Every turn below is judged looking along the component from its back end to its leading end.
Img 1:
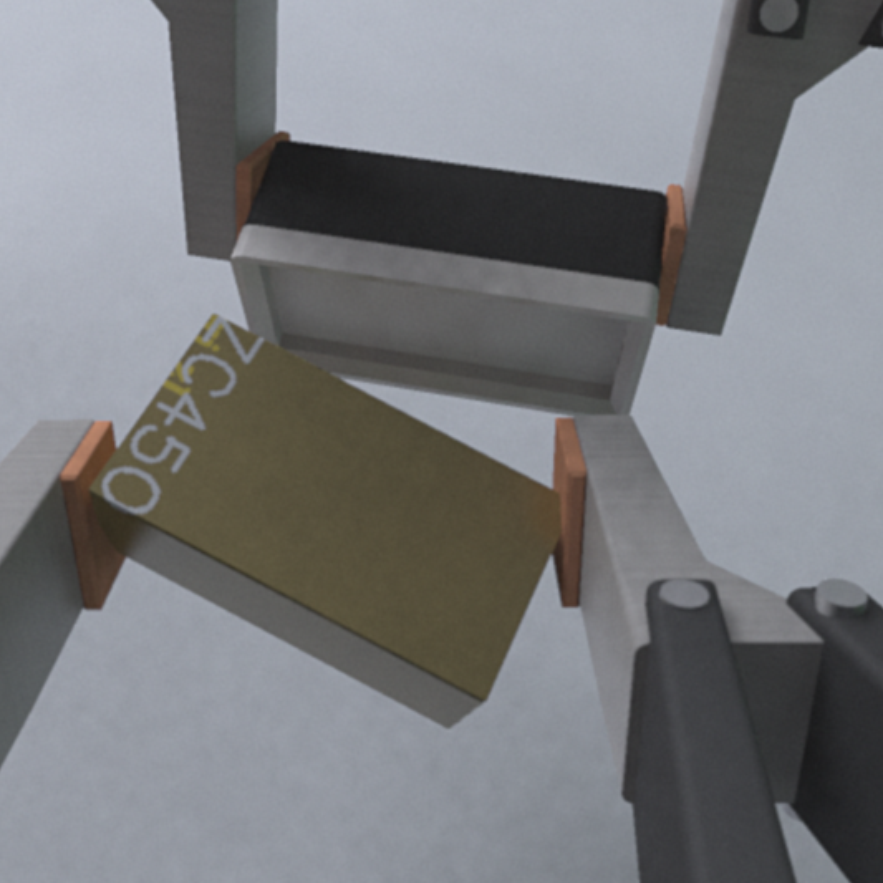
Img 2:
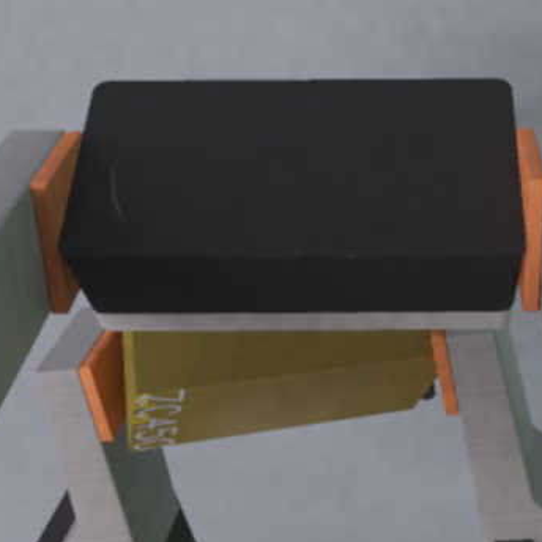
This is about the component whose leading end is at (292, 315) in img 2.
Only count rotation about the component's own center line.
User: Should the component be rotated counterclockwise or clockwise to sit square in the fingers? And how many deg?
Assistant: Counterclockwise, 12°

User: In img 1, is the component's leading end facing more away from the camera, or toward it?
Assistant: Away

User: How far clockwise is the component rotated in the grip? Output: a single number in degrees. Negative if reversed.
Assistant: 12
